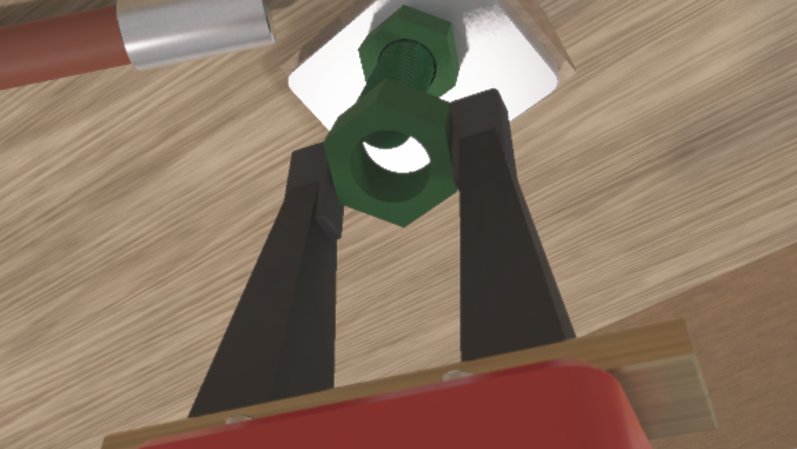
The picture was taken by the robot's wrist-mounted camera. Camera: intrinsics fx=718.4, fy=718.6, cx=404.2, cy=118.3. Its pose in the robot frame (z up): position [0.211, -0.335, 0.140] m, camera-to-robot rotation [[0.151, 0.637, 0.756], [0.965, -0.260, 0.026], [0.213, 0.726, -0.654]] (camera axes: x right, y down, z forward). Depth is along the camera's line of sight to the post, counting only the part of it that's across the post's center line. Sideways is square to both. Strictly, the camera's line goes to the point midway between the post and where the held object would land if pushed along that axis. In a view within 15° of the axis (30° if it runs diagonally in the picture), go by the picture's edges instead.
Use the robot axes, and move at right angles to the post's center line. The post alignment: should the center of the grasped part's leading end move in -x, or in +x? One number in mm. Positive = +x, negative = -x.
-0.7
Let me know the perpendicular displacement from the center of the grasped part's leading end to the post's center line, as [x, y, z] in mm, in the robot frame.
[-0.7, -5.1, -2.0]
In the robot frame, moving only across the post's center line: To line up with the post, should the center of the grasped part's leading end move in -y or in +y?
-y
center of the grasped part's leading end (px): (400, 138)
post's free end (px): (382, 121)
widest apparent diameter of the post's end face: 62 px
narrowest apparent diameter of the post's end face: 55 px
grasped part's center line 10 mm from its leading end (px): (392, 159)
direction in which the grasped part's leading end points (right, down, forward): [0.15, -0.41, 0.90]
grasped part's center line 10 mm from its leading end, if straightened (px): (392, 159)
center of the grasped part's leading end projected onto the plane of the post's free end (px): (405, 123)
